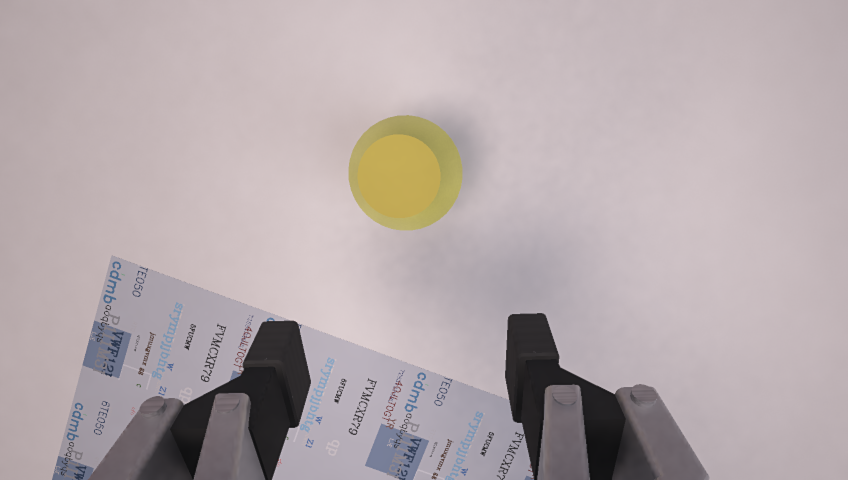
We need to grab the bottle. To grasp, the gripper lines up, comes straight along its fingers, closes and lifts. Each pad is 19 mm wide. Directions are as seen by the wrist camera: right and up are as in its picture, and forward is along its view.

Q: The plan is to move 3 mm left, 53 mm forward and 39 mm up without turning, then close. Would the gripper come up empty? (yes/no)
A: no
